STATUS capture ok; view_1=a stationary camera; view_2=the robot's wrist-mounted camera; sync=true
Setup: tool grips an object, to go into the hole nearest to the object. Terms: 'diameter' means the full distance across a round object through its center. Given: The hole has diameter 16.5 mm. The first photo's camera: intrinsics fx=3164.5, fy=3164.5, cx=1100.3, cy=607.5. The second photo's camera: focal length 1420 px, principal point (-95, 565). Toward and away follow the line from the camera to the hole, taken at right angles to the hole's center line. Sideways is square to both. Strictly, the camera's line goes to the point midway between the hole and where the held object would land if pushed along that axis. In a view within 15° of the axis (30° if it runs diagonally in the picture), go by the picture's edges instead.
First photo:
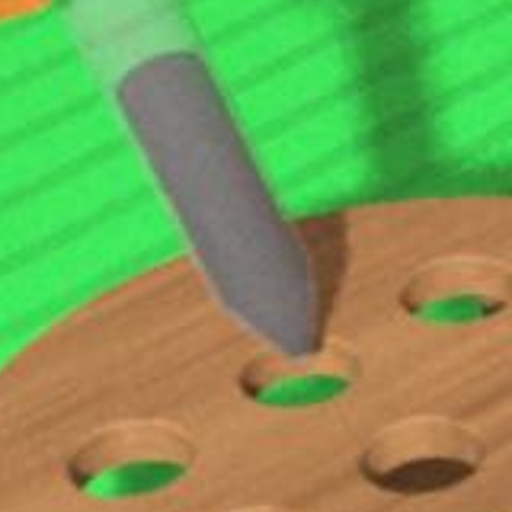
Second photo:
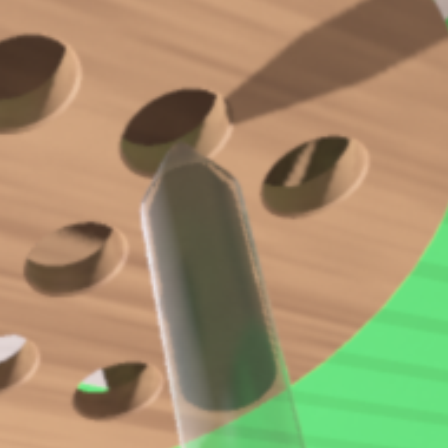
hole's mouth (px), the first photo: (299, 370)
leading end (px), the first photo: (301, 354)
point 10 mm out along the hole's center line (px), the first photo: (288, 312)
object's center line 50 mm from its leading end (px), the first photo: (157, 74)
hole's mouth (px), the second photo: (176, 135)
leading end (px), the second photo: (180, 153)
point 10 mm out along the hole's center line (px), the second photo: (194, 182)
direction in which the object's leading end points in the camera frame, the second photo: [0.00, -0.77, 0.64]
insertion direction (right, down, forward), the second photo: [-0.17, -0.85, 0.50]
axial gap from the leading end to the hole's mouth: 3.0 mm
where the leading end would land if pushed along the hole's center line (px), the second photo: (175, 139)
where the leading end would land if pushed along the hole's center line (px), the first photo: (305, 371)
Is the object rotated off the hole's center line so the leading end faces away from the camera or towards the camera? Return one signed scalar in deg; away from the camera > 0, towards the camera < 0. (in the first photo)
+3
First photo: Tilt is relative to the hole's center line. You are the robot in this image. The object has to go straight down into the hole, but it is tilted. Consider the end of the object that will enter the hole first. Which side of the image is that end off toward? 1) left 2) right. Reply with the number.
2
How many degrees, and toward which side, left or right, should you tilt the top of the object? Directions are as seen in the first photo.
13 degrees, right
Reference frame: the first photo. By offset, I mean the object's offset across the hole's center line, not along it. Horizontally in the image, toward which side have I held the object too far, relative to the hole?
The right.
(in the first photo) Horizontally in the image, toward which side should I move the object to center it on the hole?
The left.
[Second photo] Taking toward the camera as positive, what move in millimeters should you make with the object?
0.7 mm
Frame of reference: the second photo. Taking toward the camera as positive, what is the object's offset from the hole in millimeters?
-0.7 mm
